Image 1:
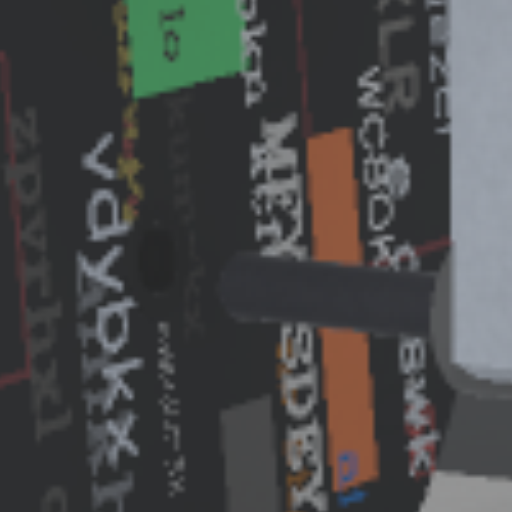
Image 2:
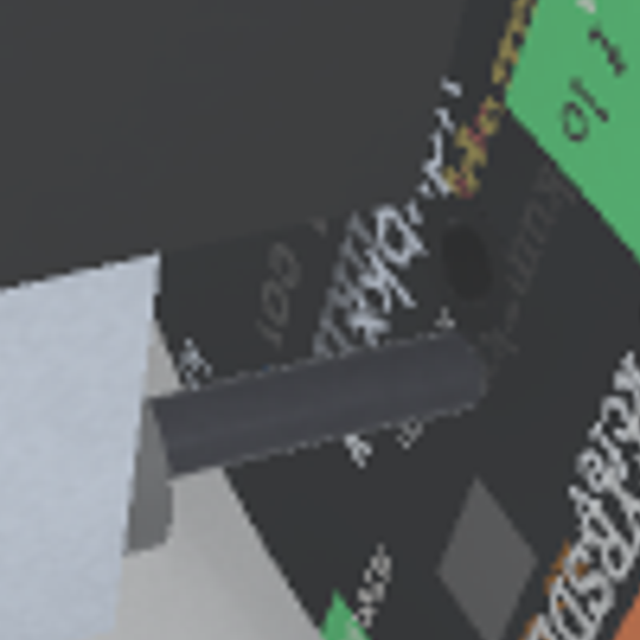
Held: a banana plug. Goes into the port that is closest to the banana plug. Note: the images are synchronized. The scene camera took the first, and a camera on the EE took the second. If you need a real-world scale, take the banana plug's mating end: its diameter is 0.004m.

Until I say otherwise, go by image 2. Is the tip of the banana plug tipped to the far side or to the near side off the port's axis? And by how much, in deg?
6 deg to the near side
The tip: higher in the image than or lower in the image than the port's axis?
Lower
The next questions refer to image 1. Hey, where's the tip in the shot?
(232, 284)
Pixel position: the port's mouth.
(157, 259)
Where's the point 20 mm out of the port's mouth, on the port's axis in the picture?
(446, 261)
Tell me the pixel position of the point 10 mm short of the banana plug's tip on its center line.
(367, 299)
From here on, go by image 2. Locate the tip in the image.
(470, 367)
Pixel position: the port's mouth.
(466, 263)
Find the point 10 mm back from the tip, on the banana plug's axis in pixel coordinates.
(284, 408)
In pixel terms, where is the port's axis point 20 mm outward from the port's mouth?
(106, 350)
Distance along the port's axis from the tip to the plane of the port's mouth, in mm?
2 mm
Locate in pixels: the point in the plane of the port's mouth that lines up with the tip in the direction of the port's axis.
(506, 358)
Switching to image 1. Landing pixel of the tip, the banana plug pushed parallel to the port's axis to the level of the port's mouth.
(201, 284)
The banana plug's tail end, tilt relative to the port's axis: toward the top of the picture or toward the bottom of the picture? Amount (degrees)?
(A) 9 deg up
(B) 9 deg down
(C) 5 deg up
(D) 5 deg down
D
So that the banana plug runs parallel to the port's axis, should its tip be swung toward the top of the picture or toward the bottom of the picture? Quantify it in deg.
5 deg down
